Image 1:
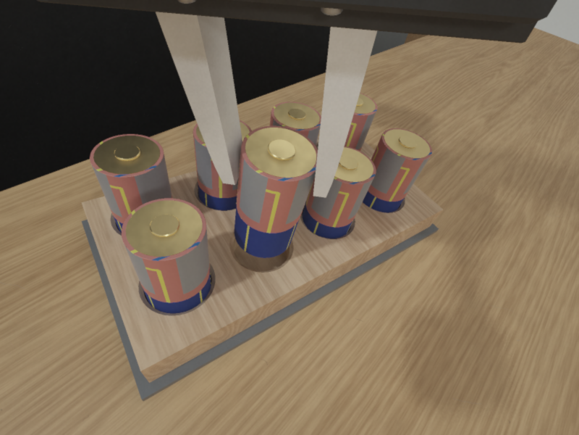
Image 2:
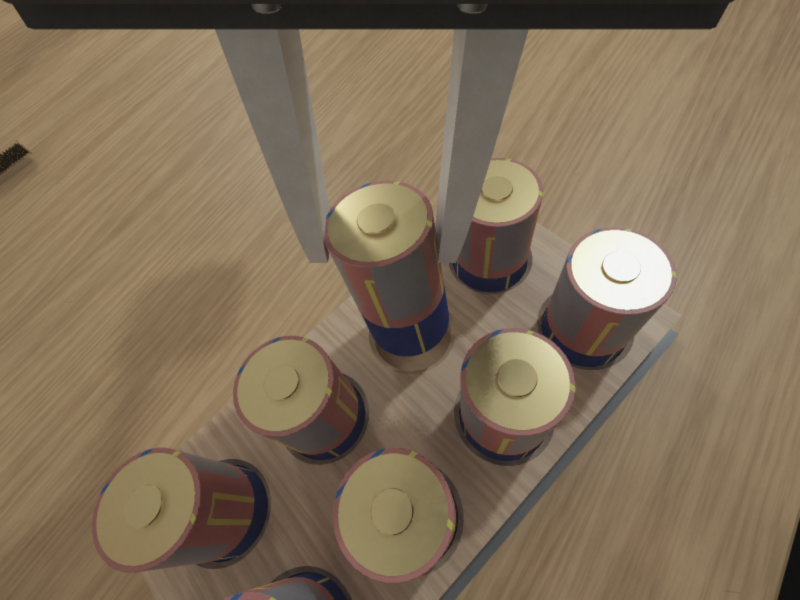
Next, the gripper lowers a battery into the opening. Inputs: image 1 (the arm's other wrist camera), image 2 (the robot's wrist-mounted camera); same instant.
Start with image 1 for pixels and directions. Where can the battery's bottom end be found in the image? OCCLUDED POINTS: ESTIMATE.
(263, 232)

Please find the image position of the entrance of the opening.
(262, 244)

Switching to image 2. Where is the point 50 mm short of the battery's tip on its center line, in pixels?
(384, 244)

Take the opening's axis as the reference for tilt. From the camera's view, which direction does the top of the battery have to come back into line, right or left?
Right

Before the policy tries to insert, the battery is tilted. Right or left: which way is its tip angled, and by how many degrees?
Right, 2 degrees

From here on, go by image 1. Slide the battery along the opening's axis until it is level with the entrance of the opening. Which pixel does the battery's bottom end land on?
(261, 244)

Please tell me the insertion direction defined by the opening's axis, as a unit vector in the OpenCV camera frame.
[-0.15, 0.63, 0.76]

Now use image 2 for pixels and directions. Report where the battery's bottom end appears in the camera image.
(409, 320)

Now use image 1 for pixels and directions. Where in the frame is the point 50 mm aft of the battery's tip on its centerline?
(277, 170)

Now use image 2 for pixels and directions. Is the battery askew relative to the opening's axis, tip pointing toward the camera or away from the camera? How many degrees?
Toward, 4°

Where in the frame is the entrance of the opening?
(411, 331)

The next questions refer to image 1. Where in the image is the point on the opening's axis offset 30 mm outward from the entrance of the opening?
(267, 211)

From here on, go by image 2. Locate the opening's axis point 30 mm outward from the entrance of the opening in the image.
(403, 299)

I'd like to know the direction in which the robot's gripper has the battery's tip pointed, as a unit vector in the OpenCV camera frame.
[0.18, 0.50, 0.85]

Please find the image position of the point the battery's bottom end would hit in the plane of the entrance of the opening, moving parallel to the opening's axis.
(412, 331)

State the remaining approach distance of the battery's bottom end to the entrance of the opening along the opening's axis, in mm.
12 mm
